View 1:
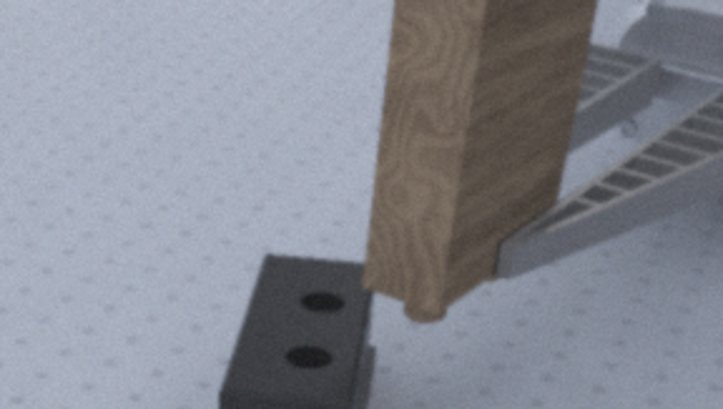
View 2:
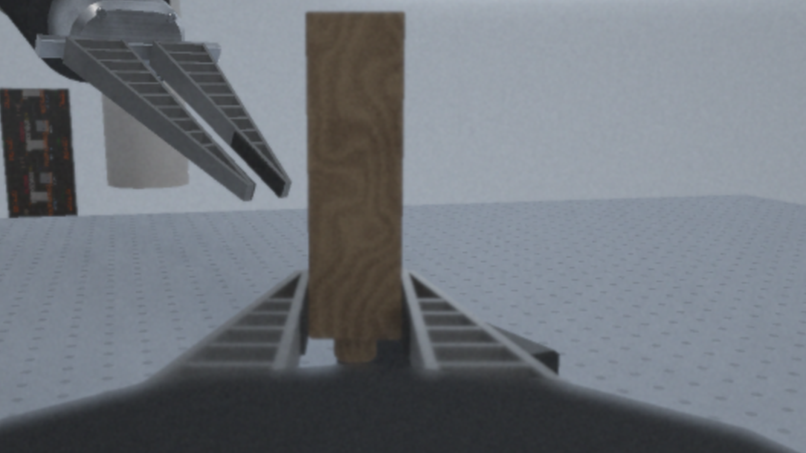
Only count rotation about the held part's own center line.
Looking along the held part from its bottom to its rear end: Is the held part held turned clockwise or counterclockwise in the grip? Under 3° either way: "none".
none

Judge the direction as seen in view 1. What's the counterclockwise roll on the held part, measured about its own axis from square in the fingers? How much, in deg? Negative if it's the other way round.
0
